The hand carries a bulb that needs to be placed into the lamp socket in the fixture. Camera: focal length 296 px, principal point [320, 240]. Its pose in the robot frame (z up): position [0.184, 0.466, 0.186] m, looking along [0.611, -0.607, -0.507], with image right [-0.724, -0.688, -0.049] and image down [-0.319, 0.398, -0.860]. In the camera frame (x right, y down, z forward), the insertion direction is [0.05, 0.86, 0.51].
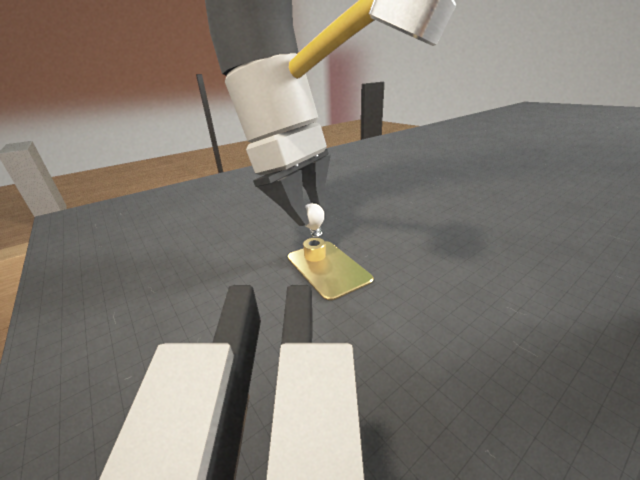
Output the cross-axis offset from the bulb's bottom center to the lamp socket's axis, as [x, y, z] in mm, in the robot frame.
[2.4, 2.3, 0.0]
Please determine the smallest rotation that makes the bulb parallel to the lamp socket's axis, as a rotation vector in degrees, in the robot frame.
[19, 9, 0]
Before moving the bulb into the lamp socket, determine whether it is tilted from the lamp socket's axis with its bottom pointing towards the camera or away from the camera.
away
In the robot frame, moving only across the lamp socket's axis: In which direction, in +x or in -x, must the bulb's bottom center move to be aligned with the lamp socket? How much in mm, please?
2.4 mm +x
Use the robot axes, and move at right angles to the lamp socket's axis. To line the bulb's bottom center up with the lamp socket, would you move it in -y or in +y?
+y
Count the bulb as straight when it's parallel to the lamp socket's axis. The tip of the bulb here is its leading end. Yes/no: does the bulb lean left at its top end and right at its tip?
yes
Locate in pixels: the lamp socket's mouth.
[314, 243]
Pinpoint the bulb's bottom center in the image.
[316, 233]
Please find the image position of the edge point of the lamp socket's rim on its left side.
[308, 243]
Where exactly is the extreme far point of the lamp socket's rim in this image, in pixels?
[313, 240]
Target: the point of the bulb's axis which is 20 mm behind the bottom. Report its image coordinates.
[313, 220]
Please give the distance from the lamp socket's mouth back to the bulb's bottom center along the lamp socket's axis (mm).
12.2
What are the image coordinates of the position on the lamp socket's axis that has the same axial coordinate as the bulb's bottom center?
[313, 233]
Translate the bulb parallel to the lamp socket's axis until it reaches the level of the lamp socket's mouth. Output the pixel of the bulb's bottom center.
[317, 242]
